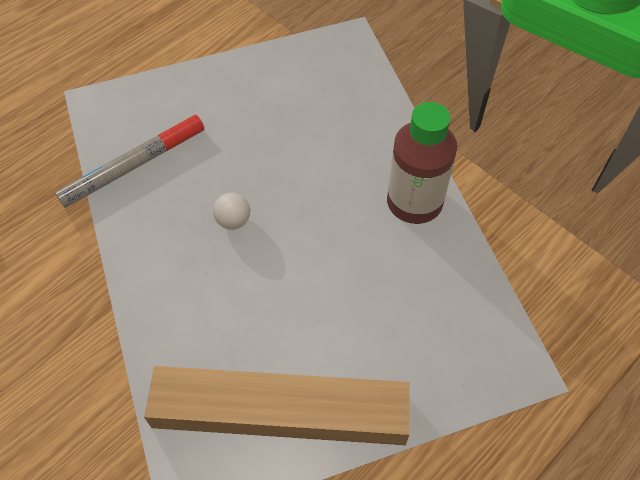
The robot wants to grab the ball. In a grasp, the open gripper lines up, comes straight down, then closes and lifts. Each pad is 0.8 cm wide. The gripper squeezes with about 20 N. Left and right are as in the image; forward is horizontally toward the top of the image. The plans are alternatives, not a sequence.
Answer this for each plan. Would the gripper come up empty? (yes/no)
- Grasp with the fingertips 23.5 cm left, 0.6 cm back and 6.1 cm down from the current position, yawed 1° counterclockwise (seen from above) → no
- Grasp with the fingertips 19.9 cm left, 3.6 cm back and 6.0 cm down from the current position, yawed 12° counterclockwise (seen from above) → yes
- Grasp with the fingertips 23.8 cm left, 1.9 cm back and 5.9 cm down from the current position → yes
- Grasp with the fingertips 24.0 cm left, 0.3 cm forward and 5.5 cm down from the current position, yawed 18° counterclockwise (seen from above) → yes
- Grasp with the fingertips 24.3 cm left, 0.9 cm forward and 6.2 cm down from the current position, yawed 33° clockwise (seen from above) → no
